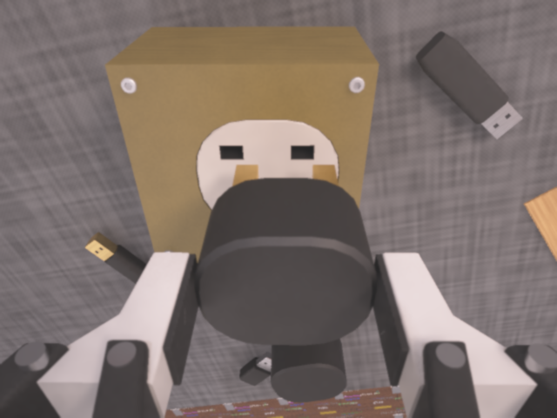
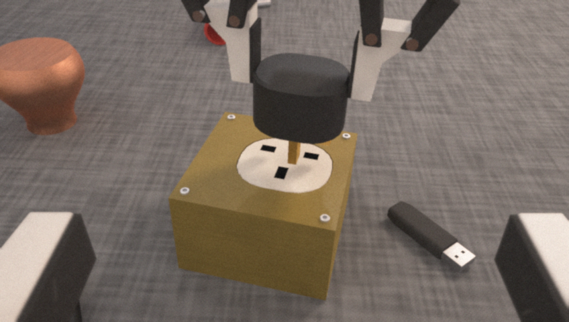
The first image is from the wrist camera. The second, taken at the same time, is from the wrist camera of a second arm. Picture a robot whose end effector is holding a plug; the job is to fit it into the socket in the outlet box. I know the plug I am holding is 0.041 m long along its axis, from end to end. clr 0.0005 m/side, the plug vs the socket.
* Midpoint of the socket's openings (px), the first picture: (267, 178)

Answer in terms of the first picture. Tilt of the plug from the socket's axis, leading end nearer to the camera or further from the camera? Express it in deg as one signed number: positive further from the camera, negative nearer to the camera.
0
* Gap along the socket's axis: 9.4 mm
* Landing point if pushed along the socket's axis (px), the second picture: (296, 166)
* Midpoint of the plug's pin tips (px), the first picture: (285, 196)
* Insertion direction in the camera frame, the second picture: [-0.04, 0.79, 0.61]
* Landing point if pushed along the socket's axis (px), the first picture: (285, 180)
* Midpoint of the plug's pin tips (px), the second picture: (297, 150)
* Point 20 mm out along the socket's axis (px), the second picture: (286, 129)
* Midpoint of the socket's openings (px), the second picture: (285, 163)
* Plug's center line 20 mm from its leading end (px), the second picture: (299, 114)
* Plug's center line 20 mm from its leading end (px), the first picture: (285, 239)

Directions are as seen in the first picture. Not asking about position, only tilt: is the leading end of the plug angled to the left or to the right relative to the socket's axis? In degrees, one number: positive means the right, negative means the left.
0

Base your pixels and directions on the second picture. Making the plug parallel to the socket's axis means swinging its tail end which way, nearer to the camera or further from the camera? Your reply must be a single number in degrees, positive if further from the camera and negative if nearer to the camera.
0
